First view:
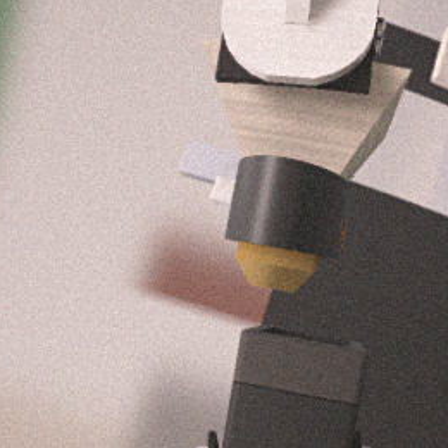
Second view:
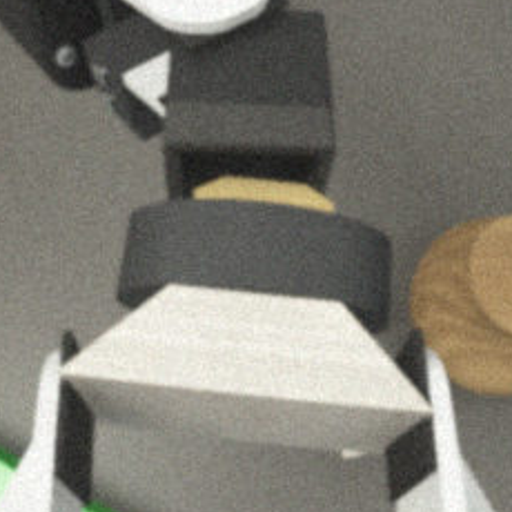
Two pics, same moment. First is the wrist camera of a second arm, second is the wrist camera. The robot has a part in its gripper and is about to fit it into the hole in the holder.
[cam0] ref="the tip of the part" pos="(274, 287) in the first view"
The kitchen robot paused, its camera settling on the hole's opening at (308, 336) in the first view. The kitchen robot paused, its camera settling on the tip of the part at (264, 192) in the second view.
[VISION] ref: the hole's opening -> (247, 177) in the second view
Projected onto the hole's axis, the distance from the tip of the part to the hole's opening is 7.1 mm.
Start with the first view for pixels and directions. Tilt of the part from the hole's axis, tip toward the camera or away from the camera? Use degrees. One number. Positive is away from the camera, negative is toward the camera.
4.9
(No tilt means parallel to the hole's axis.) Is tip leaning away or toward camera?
away
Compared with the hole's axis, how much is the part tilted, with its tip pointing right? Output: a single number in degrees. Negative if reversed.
-1.1
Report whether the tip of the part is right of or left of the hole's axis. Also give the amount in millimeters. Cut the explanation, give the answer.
left, 7.0 mm
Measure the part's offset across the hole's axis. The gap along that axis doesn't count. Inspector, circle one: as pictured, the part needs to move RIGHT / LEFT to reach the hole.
Right
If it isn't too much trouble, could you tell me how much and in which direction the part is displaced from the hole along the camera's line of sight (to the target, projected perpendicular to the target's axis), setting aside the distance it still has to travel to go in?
2.7 mm away from the camera
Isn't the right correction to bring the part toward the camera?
Yes
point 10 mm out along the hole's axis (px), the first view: (319, 277)
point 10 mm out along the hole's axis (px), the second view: (246, 232)
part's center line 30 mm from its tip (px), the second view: (244, 391)
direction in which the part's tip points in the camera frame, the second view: [0.12, -0.93, 0.35]
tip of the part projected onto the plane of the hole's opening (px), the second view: (263, 153)
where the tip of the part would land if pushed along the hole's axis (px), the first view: (267, 328)
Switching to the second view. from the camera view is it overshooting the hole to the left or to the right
to the right
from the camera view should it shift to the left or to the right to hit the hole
to the left
